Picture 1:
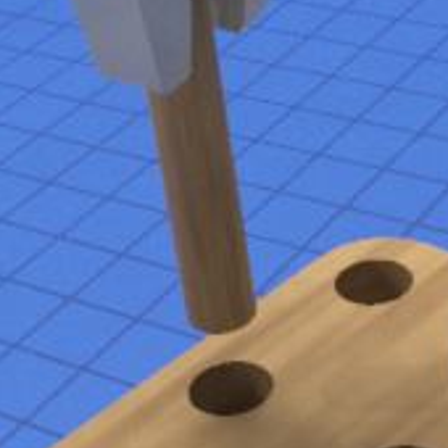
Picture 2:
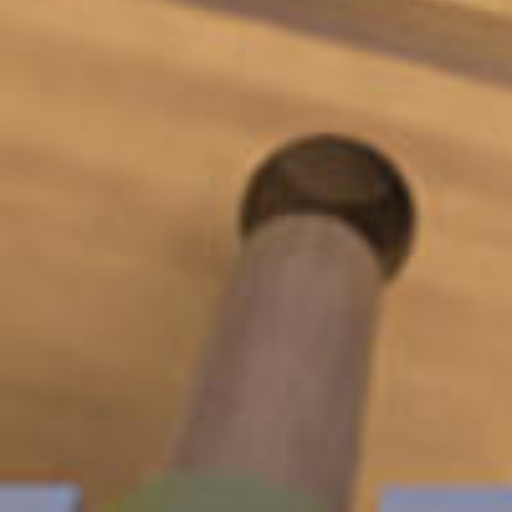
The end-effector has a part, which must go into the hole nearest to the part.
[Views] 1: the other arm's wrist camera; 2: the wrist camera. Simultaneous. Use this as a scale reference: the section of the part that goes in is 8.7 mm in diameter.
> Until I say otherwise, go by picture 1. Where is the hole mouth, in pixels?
[230, 388]
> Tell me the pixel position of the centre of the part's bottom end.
[222, 312]
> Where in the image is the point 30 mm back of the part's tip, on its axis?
[186, 99]
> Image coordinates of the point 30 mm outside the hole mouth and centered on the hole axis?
[199, 186]
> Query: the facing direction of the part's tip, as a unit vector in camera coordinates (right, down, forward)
[0.12, 0.88, 0.46]
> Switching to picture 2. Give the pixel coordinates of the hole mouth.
[327, 221]
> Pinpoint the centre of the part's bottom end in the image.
[305, 290]
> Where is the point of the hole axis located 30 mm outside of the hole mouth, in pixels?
[297, 371]
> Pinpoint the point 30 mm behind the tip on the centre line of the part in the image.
[256, 473]
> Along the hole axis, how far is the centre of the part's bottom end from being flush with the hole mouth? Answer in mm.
12 mm
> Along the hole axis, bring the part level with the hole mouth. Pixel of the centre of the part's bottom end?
[317, 235]
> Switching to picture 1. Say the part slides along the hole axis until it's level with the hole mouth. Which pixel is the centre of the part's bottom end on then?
[234, 392]
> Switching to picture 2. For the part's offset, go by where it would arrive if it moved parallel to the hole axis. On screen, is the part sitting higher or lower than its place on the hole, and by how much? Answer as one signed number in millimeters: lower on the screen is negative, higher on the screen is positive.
-1 mm
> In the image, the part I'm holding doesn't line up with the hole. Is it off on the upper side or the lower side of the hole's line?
lower
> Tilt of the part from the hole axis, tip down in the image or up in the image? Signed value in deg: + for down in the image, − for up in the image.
0
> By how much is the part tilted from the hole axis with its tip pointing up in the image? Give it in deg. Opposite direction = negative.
0
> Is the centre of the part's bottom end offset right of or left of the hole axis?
Left
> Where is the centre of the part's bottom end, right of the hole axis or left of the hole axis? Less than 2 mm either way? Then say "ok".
ok
